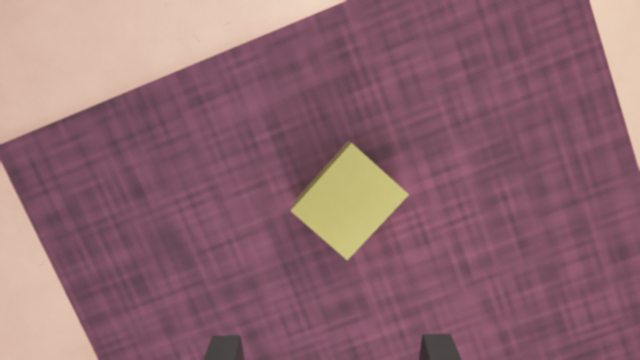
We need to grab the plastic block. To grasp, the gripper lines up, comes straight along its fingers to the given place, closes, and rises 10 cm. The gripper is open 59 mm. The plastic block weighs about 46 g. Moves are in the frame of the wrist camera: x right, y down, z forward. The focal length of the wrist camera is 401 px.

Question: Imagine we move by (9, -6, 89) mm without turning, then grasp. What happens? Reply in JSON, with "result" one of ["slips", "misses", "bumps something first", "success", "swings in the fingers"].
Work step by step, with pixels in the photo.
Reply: Open fingertips: (289, 271) and (395, 270)
Their height above the table: 8 mm
Way in: clear.
Between the pads: nothing. They close 8 mm to the side of it.
Answer: {"result": "misses"}
